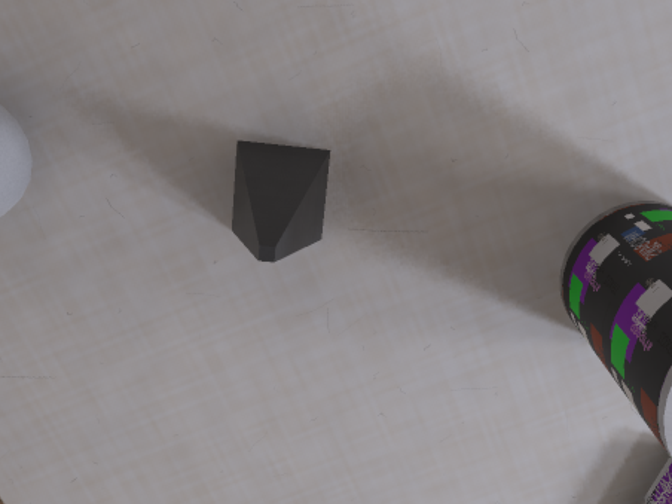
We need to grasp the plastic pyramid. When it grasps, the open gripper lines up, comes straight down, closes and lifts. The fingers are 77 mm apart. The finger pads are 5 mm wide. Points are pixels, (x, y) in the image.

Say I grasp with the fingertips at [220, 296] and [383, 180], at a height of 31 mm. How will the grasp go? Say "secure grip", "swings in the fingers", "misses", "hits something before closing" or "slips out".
slips out
